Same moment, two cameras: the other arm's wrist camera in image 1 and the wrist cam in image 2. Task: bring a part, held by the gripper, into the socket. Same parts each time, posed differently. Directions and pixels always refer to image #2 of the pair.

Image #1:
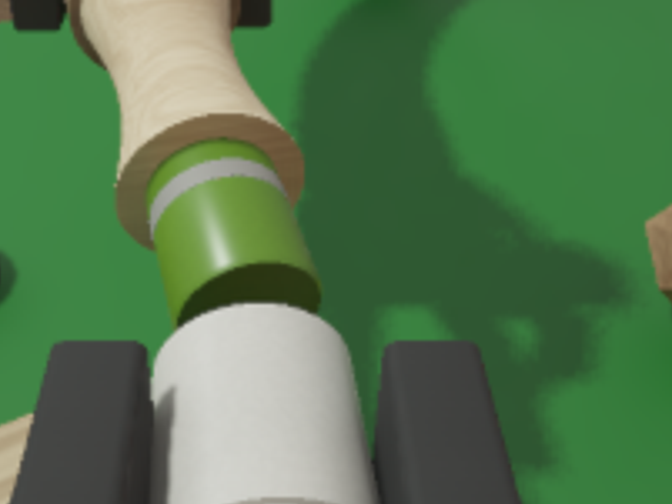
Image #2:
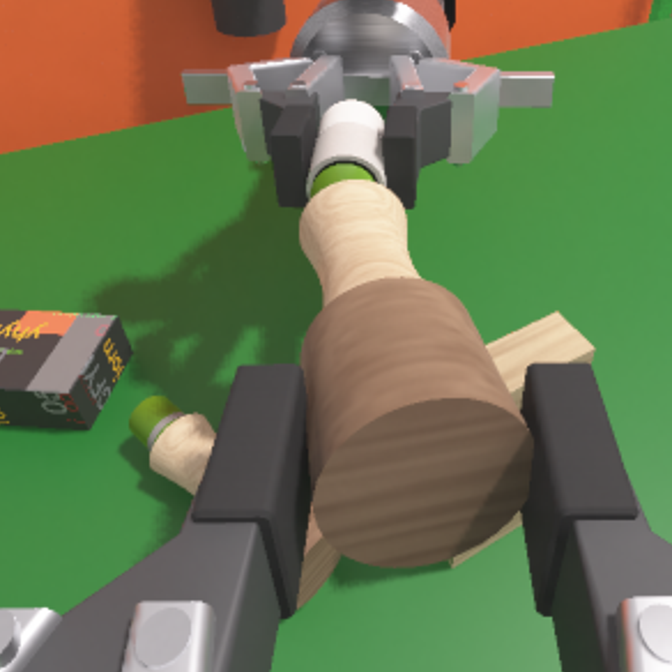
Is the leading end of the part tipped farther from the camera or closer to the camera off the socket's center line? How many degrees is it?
7° farther
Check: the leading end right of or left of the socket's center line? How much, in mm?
0.5 mm left
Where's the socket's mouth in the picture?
(346, 190)
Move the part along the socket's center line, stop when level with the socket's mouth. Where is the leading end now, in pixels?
(344, 182)

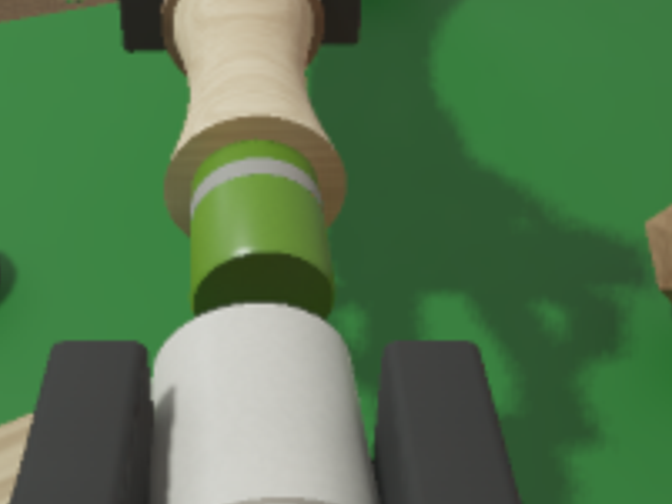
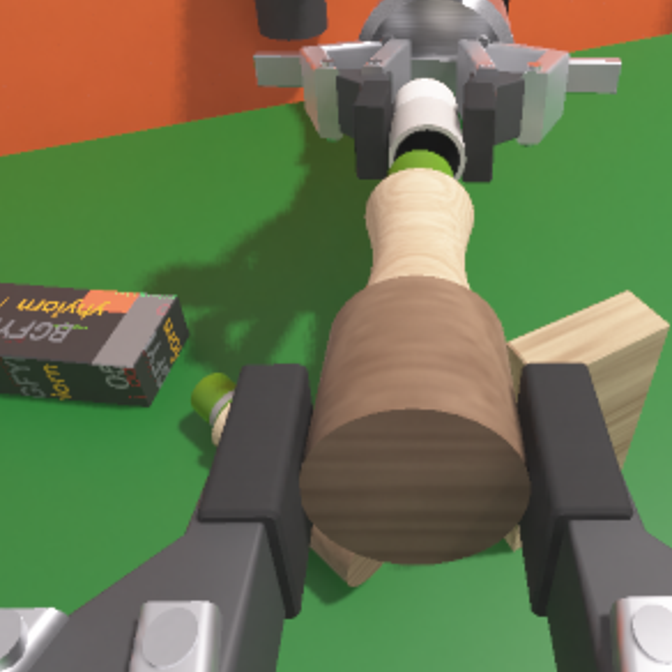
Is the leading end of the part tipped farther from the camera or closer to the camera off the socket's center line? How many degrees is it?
2° farther
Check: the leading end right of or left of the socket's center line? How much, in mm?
1.9 mm left
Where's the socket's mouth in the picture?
(427, 160)
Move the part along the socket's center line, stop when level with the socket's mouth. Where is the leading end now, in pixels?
(419, 161)

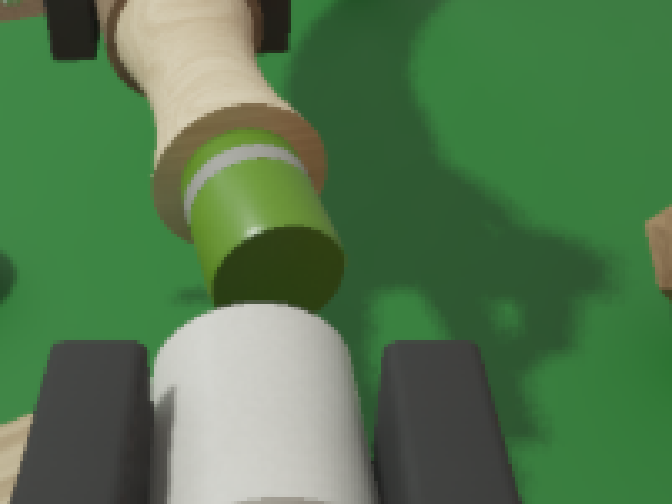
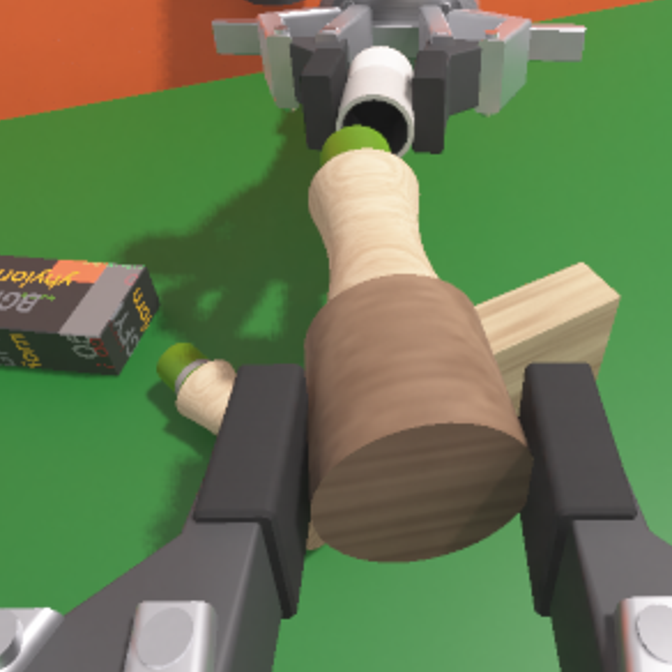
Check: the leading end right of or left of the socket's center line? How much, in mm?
4.0 mm left
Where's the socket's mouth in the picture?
(375, 131)
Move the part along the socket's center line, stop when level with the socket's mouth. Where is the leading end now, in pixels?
(359, 130)

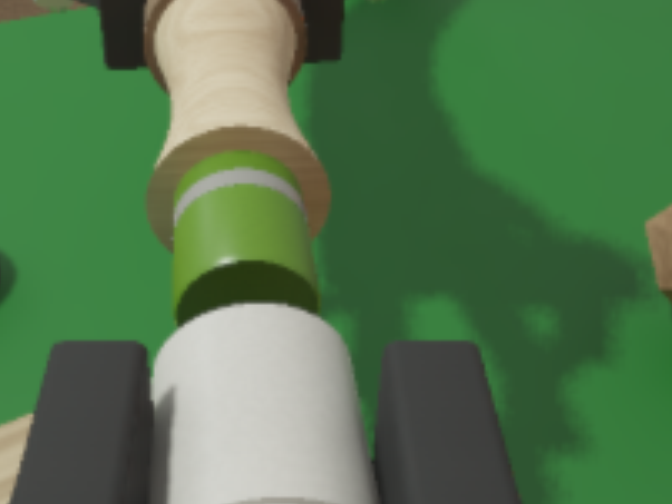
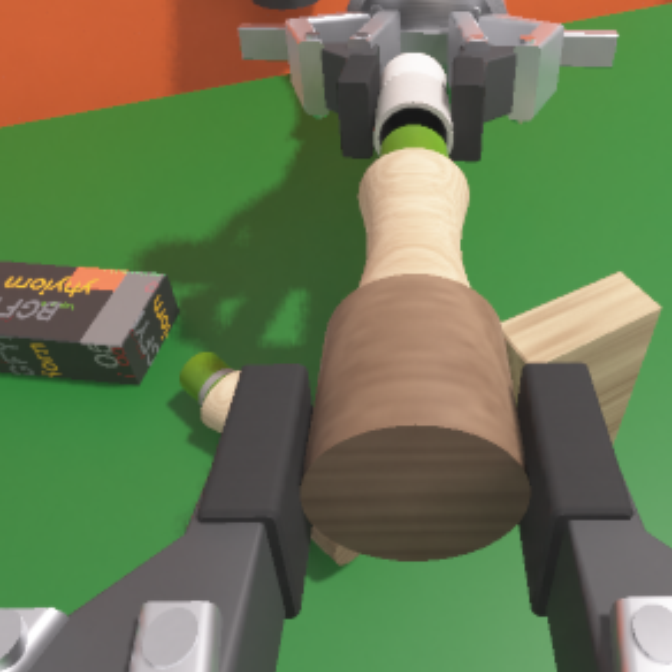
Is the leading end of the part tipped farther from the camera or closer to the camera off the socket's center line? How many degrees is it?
0°
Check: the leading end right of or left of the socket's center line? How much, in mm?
0.0 mm
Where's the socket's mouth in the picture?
(413, 139)
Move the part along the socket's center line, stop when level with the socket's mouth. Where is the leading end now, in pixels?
(413, 139)

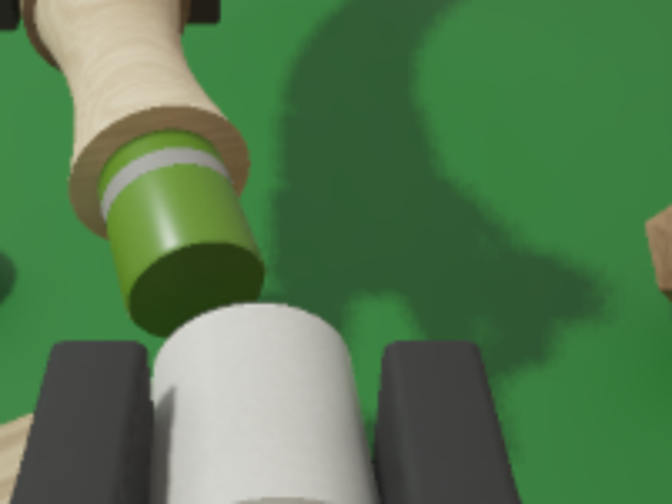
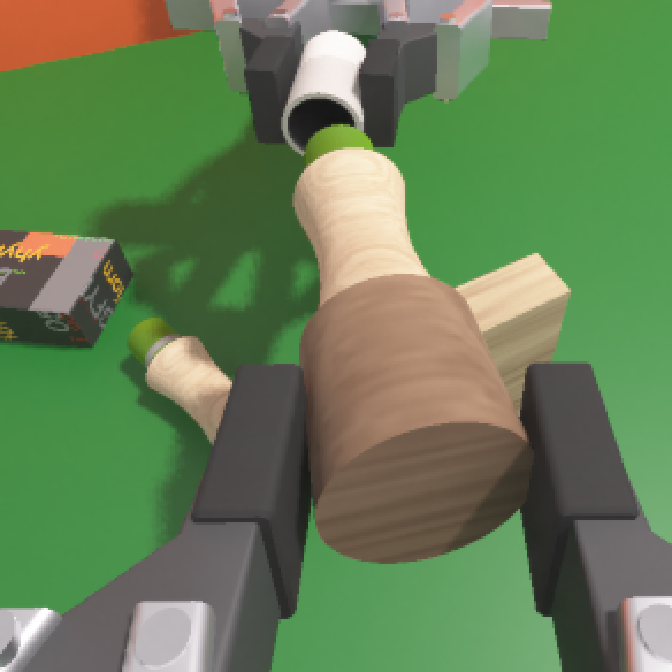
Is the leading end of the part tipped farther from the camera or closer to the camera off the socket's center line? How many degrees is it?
8° farther
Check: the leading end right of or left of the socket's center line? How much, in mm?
5.4 mm right
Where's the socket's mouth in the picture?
(321, 128)
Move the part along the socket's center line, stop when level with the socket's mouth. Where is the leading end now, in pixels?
(343, 127)
